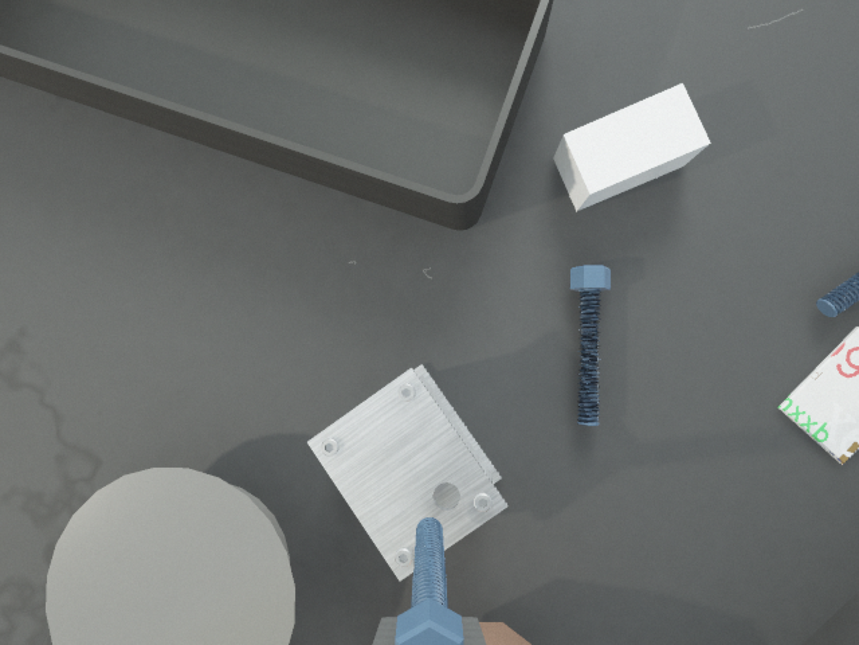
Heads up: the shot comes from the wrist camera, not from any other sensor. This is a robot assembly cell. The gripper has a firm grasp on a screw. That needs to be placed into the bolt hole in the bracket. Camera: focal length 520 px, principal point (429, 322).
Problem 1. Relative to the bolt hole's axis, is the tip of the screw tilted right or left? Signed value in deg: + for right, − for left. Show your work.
Tip at (429, 529)
30 mm back along its center line: (429, 583)
If it were straight, that would be at (419, 575)
The difference has a component of 12.0 px right
At about 4.32 px/mm, that's 12.0 / 4.32 = 2.8 mm
Its rear end leans asin(2.8 / 30) = 5° that way, so its tip points left
Final answer: -5
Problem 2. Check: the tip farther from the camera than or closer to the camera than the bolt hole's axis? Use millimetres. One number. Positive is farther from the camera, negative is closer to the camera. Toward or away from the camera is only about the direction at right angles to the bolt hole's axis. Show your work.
Tip at (429, 529), bolt hole at (446, 496)
Gap along the axis ≈ 10.0 mm
Pushed straight in, it lands at (432, 518)
Its miss has a component of 24.8 px farther from the camera
Scale that way ≈ 3.27 px/mm
Offset = 24.8 / 3.27 = 7.6 mm
Final answer: 7.6
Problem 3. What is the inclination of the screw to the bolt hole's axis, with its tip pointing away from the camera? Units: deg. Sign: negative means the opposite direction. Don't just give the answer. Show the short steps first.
If it were straight, the screw would be seen about 20° from end-on
It's seen about 23° from end-on
Its rear end leans 23 - 20 = 3° farther from the camera, so its tip points closer to the camera
Final answer: -3
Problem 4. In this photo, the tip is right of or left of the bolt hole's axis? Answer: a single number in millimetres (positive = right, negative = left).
-3.1
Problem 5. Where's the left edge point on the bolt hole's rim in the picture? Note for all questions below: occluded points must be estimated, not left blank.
(433, 493)
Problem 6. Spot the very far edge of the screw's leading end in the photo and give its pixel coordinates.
(426, 542)
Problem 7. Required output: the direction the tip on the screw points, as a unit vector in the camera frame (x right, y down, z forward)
[0.00, -0.02, 1.00]
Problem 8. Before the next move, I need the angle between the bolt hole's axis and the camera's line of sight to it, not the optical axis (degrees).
16°
